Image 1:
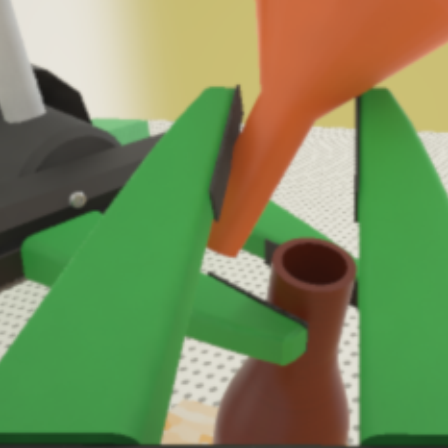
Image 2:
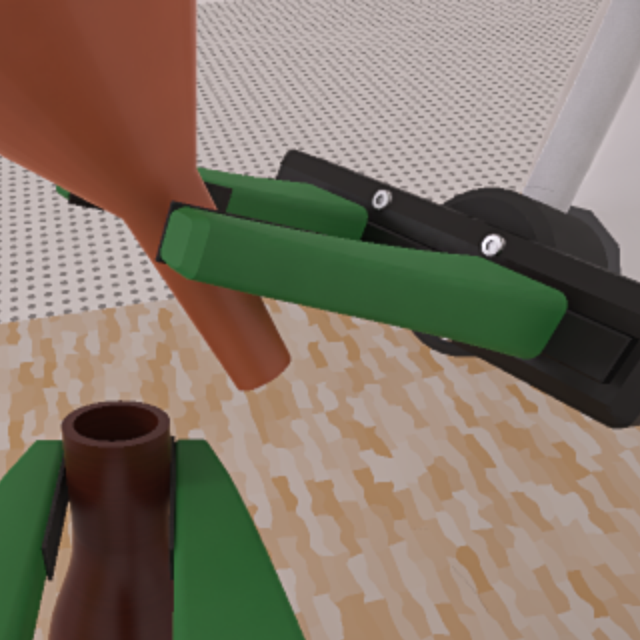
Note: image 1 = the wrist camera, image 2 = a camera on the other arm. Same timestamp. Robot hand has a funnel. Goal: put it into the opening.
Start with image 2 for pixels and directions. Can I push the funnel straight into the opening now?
No. Swing the funnel's back end 31.6 degrees right, pivoting on its leading end. Shift the funnel 29.7 mm left and 9.3 mm farther from the camera. Then guide it straight in.
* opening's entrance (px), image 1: (314, 262)
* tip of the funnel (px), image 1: (213, 245)
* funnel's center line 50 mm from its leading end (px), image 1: (315, 55)
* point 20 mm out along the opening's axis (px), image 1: (327, 200)
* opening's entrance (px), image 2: (116, 422)
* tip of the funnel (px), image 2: (263, 372)
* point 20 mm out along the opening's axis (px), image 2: (110, 330)
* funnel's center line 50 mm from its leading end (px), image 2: (112, 114)
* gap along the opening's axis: 14.8 mm
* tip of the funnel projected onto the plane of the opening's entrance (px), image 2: (259, 441)
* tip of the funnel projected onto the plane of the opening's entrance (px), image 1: (208, 295)
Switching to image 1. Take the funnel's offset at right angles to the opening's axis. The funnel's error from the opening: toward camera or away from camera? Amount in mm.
Toward camera, 17.9 mm.
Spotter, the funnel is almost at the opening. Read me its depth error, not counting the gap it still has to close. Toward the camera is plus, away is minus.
+17.9 mm
